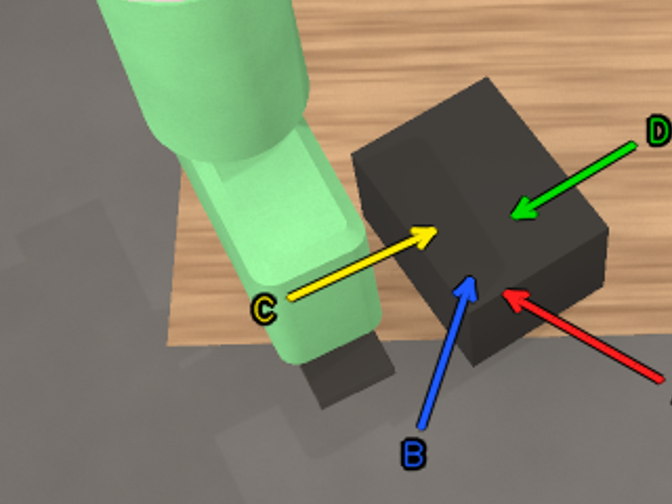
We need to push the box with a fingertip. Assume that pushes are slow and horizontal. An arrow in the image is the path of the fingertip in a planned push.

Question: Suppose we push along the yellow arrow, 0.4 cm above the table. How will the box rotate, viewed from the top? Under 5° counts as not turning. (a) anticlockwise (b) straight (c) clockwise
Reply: c
